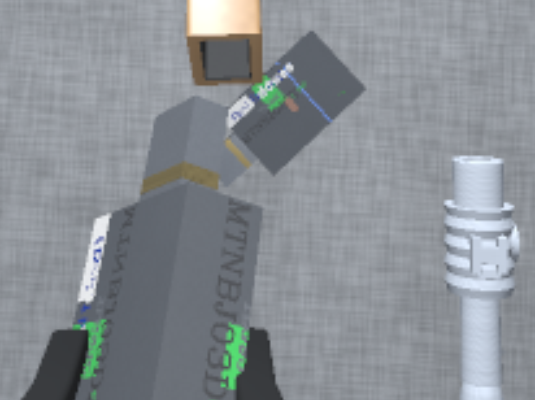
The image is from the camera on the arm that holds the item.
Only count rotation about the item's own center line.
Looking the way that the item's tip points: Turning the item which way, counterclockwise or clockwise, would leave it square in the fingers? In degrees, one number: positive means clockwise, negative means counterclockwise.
-31.2
